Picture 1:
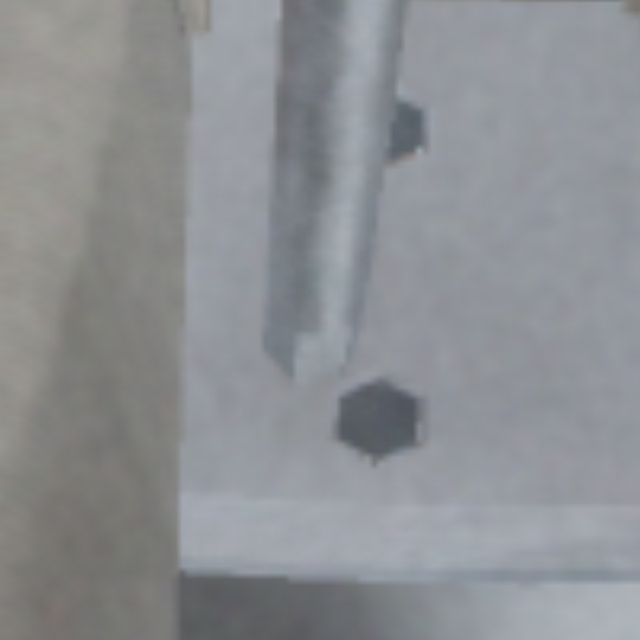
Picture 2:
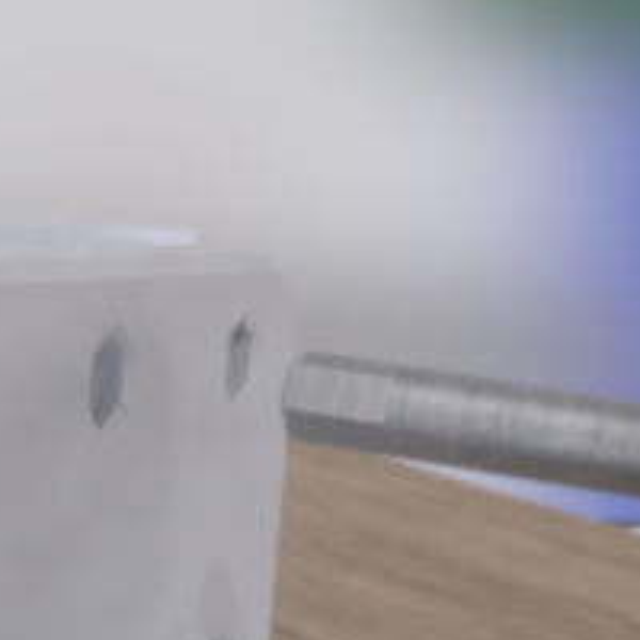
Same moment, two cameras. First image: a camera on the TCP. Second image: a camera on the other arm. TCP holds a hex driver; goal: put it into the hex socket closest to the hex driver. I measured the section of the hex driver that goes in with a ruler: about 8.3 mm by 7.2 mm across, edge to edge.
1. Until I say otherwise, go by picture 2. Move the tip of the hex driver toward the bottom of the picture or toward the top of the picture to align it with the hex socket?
Down
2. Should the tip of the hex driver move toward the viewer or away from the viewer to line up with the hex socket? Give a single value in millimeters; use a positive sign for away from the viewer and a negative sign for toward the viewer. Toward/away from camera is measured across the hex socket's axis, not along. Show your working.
Picture 2: leading end at (295, 394), hex socket at (113, 380)
Picture 1: leading end at (311, 346), hex socket at (379, 415)
Let g be the gap along the axis, d the offset away from picture 2's camera, and s the offset downward in picture 2
s ≈ -0.7 mm
In picture 2 it looks 16.2 mm out along the axis: 0.92 g + 0.39 d = 16.2
In picture 1 it looks -6.3 mm across the axis (right is positive): -1.0 d + 0.06 s = -6.3
Solving: g = 15.0 mm, d = 6.3 mm
Final answer: -6.3
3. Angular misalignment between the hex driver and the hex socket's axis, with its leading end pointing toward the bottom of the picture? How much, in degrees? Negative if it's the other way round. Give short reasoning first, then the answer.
Leading end at (295, 394)
20 mm back along its center line: (506, 428)
If it were straight, that would be at (509, 419)
The difference has a component of 9.1 px toward the bottom of the picture
At about 11.26 px/mm, that's 9.1 / 11.26 = 0.8 mm
Its back end leans asin(0.8 / 20) = 2° that way, so its leading end points toward the top of the picture
Final answer: -2
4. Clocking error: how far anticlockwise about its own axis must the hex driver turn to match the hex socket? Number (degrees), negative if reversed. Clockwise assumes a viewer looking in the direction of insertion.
18
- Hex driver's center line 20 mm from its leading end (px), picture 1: (322, 230)
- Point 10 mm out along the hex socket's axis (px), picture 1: (383, 371)
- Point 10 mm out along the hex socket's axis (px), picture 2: (218, 393)
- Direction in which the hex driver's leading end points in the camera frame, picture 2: [-0.96, -0.15, 0.22]
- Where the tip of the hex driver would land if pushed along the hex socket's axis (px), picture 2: (141, 375)
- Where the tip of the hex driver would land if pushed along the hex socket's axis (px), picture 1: (310, 412)
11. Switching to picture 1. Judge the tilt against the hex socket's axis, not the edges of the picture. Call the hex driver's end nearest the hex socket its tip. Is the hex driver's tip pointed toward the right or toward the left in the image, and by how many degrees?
Toward the left, 2°
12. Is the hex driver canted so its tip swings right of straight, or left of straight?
Left
